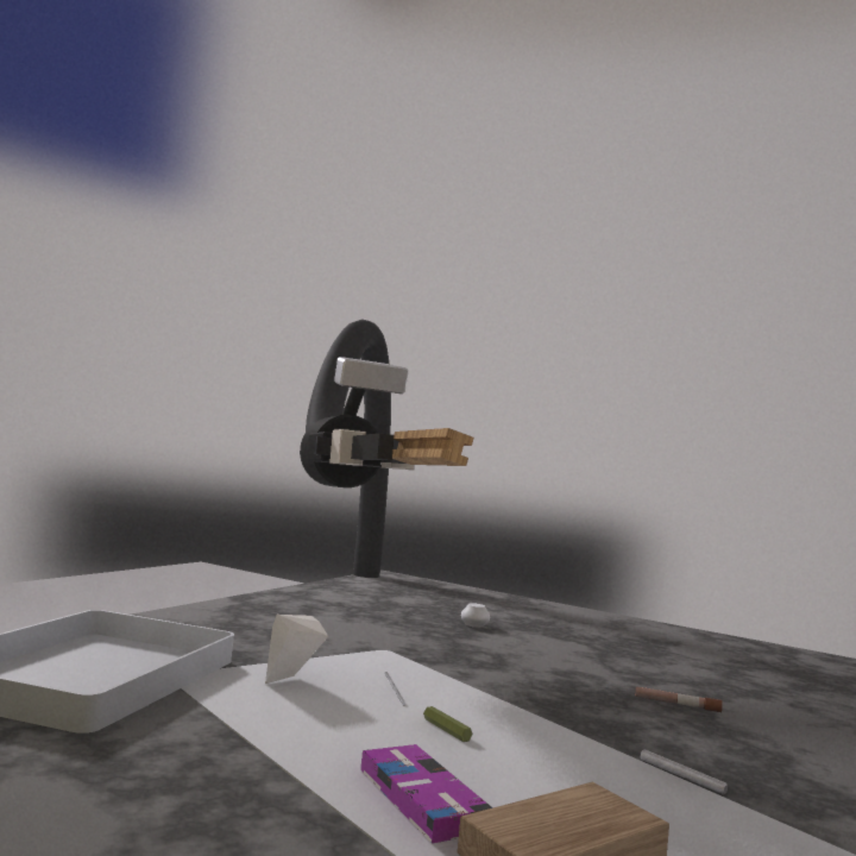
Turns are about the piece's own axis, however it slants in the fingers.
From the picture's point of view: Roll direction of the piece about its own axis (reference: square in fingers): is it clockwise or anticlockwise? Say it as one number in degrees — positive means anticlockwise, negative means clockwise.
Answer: -12
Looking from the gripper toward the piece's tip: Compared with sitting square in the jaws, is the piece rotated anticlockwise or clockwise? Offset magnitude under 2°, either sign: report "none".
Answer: Anticlockwise
